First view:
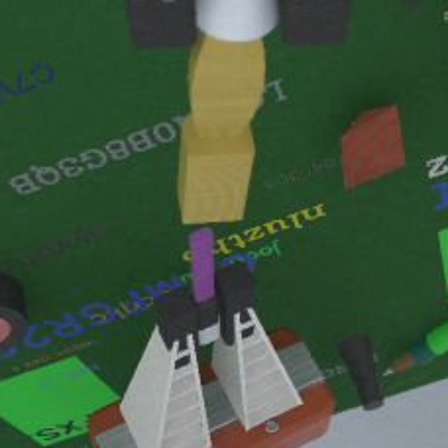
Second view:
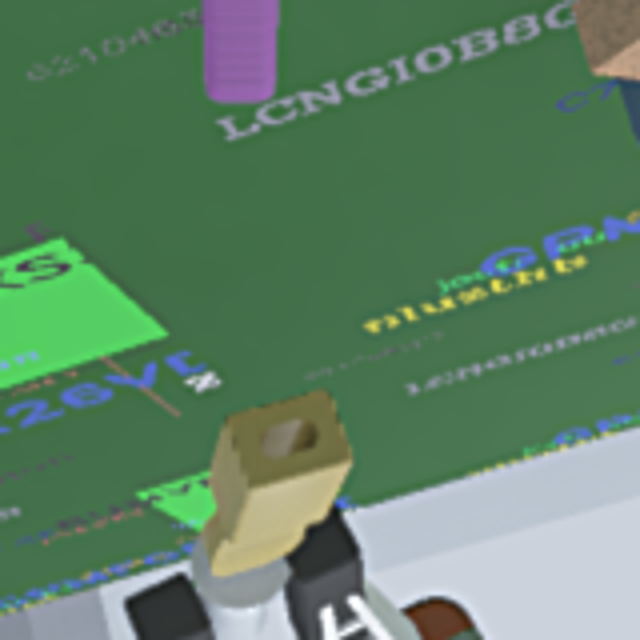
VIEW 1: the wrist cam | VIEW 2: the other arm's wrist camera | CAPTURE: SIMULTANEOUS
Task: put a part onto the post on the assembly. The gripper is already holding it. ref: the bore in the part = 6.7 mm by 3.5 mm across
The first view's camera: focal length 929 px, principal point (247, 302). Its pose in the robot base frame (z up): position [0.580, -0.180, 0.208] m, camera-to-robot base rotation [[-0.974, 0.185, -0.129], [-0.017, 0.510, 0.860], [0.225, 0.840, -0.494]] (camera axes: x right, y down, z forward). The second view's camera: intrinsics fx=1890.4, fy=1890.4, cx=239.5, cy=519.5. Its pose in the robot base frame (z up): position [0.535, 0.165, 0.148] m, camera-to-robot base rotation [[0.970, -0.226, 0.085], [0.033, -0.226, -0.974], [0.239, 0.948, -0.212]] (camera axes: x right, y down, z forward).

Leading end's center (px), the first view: (209, 204)
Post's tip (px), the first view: (200, 234)
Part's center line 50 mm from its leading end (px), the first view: (233, 14)
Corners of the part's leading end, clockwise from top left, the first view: (176, 188), (236, 184), (243, 220), (182, 225)
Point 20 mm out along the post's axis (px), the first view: (198, 190)
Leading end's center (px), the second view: (289, 438)
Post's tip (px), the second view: (239, 86)
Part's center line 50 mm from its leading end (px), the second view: (241, 561)
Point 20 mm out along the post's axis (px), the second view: (239, 188)
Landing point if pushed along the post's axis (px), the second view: (301, 274)
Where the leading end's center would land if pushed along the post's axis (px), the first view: (213, 301)
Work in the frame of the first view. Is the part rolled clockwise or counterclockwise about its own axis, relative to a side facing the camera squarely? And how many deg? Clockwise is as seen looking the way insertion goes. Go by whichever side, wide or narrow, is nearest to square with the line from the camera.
Counterclockwise, 13.7°
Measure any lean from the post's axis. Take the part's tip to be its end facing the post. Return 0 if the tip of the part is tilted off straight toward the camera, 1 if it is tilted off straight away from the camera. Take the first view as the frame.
0
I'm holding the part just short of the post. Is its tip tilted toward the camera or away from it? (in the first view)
Toward the camera.
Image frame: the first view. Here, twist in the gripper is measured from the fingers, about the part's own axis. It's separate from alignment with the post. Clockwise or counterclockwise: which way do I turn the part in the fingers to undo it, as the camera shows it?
clockwise
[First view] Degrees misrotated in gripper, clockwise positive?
-7.6°
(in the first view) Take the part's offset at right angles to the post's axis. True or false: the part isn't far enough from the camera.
True
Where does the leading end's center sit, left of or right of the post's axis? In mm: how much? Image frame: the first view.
Right, 2.3 mm
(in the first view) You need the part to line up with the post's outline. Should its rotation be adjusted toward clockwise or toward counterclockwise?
It should be adjusted toward counterclockwise.
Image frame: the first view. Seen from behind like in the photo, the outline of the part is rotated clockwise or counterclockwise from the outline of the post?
clockwise
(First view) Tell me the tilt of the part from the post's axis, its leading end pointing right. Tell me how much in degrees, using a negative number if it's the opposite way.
-5.5
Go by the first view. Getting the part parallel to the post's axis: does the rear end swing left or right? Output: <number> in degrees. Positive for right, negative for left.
-5.5
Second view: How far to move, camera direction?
17.9 mm away from the camera.
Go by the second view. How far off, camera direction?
17.9 mm too close to the camera.
